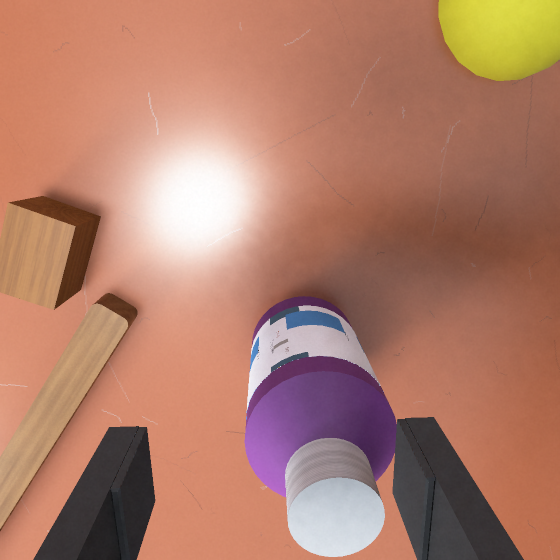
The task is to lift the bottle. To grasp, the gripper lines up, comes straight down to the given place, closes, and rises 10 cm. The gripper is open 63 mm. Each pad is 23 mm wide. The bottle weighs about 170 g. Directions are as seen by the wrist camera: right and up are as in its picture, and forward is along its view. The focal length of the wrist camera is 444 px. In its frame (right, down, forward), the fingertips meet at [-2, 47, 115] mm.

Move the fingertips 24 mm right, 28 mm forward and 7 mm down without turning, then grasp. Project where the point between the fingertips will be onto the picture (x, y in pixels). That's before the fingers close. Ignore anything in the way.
[348, 448]

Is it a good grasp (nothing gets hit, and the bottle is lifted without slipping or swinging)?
Yes.

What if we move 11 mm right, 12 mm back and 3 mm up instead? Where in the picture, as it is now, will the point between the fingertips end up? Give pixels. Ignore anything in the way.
[319, 469]

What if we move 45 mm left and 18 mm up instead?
[100, 390]

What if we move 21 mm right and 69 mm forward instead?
[325, 394]

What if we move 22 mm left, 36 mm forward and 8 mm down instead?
[210, 439]

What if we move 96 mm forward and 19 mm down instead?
[276, 417]

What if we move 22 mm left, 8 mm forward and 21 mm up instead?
[195, 372]

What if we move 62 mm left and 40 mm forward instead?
[96, 414]
